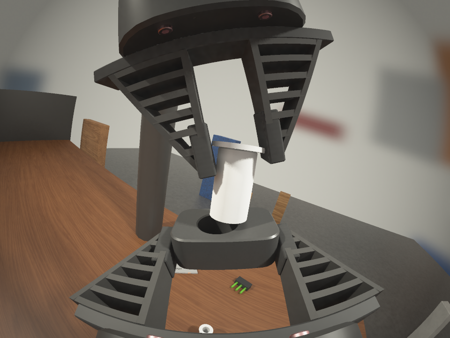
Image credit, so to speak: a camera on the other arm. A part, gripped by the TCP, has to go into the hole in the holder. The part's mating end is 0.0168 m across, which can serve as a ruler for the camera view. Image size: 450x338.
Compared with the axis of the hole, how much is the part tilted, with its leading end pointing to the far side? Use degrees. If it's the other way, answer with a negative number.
-6.9
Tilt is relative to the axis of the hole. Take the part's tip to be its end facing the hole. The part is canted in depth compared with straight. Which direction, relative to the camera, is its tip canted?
Toward the camera
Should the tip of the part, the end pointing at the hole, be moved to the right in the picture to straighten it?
Yes
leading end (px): (228, 216)
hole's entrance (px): (217, 222)
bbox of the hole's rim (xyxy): [197, 213, 237, 233]
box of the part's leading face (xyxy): [209, 209, 246, 223]
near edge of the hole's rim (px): (217, 233)
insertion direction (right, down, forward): [0.02, 0.97, 0.23]
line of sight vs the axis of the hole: 59.5 degrees
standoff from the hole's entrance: 3.2 mm
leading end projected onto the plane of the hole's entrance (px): (228, 222)
